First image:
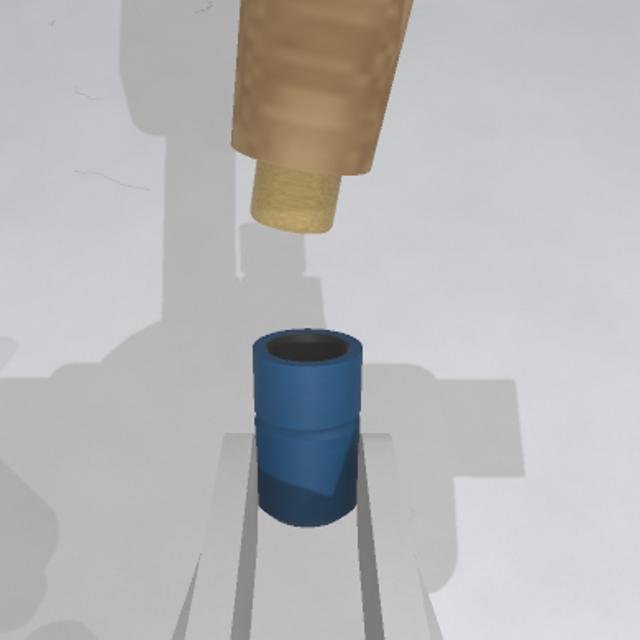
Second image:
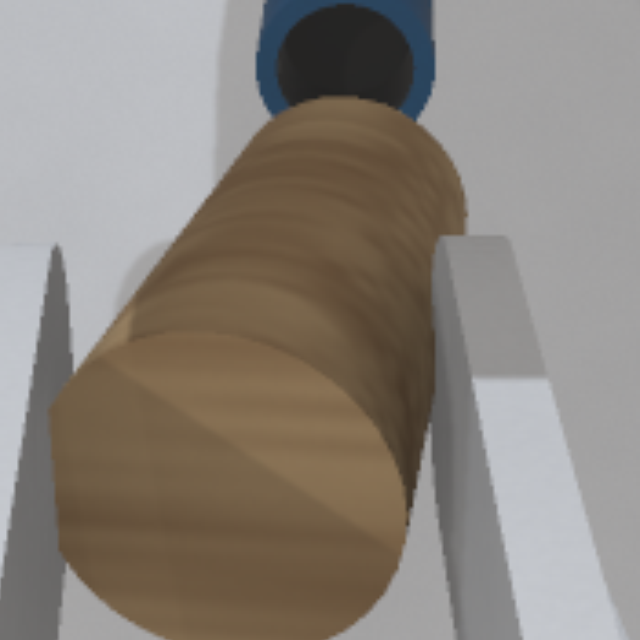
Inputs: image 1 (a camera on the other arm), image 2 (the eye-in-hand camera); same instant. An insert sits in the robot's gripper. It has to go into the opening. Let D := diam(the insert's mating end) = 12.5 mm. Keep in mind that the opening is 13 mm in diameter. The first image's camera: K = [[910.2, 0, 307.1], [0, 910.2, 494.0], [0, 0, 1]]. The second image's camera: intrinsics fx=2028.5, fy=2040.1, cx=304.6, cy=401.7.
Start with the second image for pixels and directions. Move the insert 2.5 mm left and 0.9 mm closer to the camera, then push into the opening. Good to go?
Not yet. Swing the insert's rear end 10° right, pivoting on its tip. Then make that move, and slide it straight in.
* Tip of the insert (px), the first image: x=291, y=221
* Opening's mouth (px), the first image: x=307, y=346
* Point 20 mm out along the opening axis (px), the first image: x=307, y=217
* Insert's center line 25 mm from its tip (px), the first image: x=320, y=36
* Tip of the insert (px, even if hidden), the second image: x=368, y=164
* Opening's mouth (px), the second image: x=345, y=70
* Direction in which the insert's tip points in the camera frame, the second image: [0.21, -0.50, 0.84]
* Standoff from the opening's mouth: 19.1 mm
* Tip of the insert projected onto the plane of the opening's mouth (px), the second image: x=371, y=79
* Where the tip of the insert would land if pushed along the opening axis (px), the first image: x=292, y=344
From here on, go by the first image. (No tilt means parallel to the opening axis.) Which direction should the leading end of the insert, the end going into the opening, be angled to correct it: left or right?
right
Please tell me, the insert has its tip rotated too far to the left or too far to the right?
Too far to the left.
